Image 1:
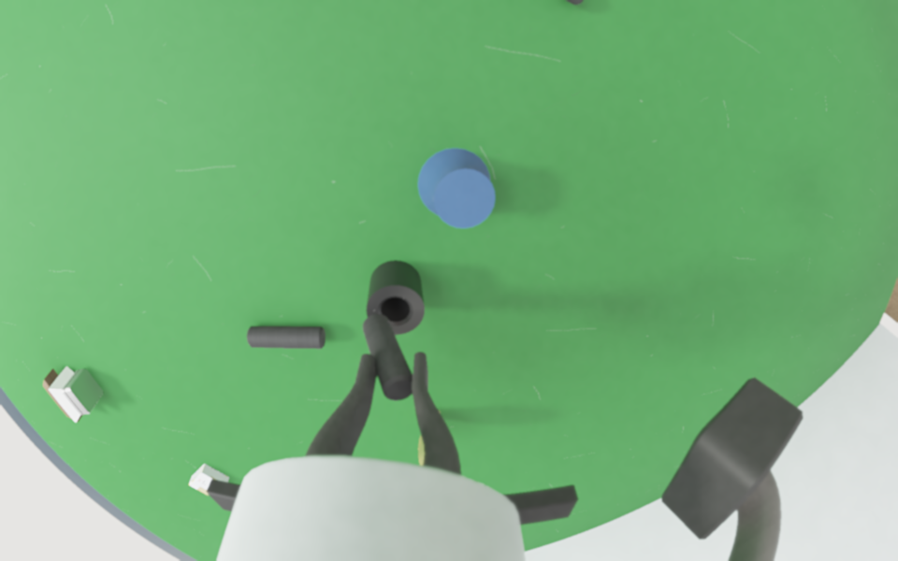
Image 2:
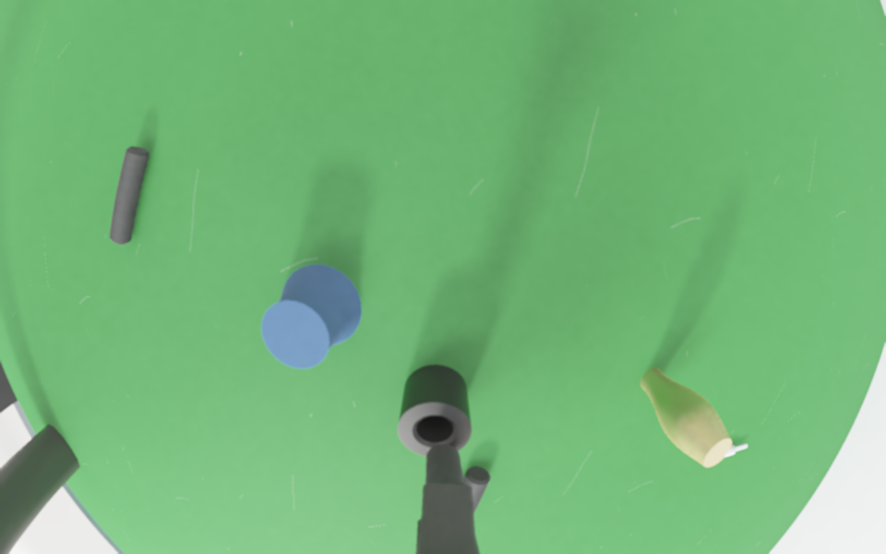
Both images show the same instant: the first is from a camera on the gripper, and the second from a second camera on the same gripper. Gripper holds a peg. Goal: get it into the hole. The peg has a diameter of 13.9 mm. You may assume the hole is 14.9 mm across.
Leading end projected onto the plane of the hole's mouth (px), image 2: (442, 451)

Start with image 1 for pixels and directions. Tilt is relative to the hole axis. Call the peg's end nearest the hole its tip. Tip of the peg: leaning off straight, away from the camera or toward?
Away

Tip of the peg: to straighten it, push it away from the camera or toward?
Toward
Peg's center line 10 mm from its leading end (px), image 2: (443, 469)
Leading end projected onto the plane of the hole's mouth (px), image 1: (375, 320)
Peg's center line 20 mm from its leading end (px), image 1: (383, 347)
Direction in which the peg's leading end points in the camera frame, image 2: [-0.03, -0.03, 1.00]
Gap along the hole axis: 0.32 cm
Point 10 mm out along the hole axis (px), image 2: (434, 448)

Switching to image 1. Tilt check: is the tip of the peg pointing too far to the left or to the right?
left

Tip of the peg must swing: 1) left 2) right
2
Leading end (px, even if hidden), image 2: (443, 456)

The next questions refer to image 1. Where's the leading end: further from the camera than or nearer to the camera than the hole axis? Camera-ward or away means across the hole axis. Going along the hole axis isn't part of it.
Further

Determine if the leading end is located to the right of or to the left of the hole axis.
Left

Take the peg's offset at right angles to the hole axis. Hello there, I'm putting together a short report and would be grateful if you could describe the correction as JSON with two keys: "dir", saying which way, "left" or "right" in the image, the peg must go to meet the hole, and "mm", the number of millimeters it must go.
{"dir": "right", "mm": 9.7}
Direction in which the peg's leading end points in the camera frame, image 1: [-0.36, -0.42, 0.83]
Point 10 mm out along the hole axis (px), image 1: (395, 322)
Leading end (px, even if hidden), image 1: (375, 324)
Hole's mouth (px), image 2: (434, 431)
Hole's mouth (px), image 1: (395, 311)
